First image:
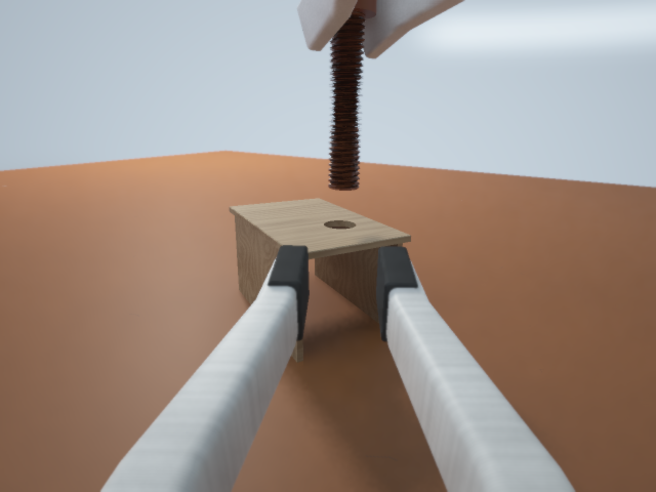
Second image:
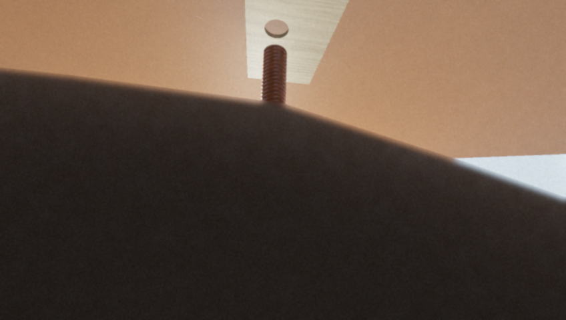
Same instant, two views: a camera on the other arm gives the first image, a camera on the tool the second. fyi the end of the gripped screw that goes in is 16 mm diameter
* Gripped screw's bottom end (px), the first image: (343, 187)
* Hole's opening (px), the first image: (340, 224)
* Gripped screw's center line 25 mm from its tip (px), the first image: (344, 135)
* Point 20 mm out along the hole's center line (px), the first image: (340, 186)
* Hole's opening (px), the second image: (276, 29)
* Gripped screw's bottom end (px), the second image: (275, 52)
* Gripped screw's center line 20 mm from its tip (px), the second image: (274, 79)
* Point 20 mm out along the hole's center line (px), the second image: (275, 55)
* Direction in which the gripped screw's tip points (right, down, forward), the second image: [0.03, -0.98, 0.22]
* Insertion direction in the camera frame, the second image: [0.04, -0.98, 0.20]
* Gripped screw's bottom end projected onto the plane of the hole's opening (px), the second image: (276, 26)
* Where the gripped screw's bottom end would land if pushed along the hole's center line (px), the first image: (342, 225)
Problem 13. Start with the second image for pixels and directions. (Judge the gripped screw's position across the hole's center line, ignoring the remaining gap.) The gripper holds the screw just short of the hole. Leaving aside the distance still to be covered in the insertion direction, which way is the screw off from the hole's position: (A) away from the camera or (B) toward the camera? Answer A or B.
B
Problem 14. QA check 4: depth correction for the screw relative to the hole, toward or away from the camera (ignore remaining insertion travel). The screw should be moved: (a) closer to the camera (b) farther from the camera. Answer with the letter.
b
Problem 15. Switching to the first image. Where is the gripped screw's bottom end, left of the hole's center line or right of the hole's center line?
Right
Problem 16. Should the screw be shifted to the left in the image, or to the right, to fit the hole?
It should be shifted to the left.
